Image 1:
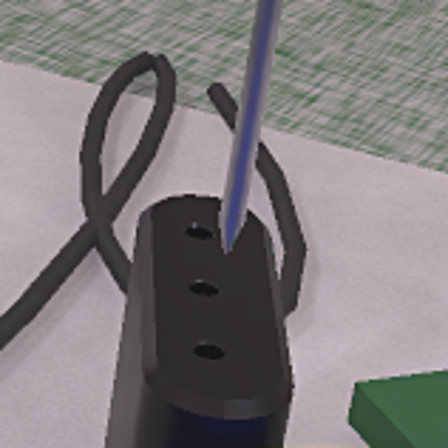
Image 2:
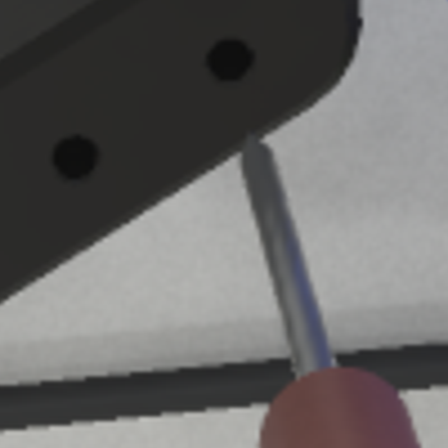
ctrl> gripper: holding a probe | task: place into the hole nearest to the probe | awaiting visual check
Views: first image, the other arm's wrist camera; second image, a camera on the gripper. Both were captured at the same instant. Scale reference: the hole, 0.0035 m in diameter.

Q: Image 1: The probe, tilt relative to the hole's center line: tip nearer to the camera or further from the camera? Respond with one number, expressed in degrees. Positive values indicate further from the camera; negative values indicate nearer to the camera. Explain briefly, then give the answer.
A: If it were straight, the probe would be seen about 63° from end-on
It's seen about 63° from end-on
Its tail end leans 63 - 63 = 0°
Final answer: 0
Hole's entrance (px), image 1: (209, 349)
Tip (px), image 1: (225, 253)
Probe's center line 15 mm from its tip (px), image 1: (247, 131)
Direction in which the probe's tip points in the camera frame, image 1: [-0.17, 0.88, 0.43]
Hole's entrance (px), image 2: (230, 62)
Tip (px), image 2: (250, 135)
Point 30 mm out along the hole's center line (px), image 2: (284, 254)
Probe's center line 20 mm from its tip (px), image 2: (288, 269)
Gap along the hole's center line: 12.3 mm
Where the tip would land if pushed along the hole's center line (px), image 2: (230, 62)
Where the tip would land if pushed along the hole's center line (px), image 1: (209, 349)
